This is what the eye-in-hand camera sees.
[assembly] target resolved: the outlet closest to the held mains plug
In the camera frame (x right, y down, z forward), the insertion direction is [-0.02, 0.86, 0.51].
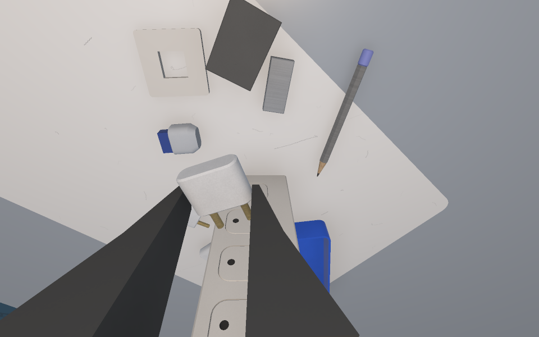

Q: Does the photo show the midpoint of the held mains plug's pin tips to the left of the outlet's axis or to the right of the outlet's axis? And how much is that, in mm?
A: left, 4.9 mm
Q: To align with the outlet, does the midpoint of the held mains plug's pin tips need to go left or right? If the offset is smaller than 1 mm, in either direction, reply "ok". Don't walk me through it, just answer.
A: right
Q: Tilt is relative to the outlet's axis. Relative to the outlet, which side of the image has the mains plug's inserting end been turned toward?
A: Right
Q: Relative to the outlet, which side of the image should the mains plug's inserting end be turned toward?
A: Left
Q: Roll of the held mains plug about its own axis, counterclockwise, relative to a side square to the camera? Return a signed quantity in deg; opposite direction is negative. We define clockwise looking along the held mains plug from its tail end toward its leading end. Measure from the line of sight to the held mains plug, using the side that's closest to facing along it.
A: -23
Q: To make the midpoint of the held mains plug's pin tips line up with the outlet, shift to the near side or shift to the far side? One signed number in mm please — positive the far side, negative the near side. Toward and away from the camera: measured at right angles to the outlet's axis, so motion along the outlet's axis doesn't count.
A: -2.2
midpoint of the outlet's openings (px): (245,261)
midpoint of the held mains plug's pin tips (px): (235,222)
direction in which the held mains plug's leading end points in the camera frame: [0.32, 0.82, 0.48]
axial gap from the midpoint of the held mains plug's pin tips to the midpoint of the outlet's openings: 33.5 mm
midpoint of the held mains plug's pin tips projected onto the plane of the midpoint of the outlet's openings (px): (238,259)
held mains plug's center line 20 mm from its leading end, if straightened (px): (234,195)
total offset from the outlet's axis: 5.4 mm
